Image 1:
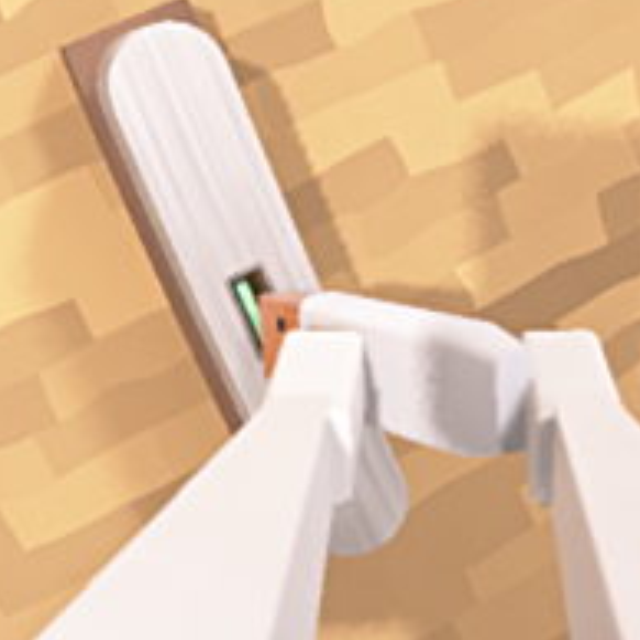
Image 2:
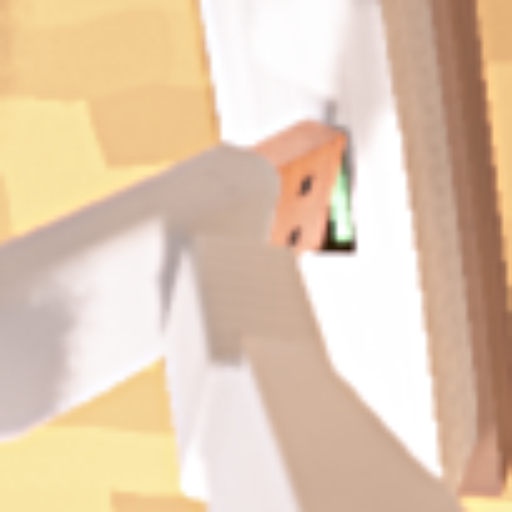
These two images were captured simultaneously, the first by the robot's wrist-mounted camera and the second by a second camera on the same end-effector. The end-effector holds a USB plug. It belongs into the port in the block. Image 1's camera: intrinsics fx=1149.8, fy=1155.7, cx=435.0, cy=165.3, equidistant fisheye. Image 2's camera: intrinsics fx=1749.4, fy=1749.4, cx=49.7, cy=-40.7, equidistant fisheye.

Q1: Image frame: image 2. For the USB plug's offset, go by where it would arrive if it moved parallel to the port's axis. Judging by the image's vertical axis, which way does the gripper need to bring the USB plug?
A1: Down
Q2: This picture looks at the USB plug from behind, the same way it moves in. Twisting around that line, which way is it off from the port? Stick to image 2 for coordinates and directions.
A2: Clockwise.
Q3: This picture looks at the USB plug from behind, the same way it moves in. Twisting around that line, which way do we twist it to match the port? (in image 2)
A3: Counterclockwise.
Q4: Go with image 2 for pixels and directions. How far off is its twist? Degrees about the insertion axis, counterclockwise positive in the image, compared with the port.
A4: -21
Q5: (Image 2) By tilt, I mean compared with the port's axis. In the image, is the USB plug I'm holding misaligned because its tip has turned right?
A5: Yes
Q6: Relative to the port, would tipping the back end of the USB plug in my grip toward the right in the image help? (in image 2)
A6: Yes
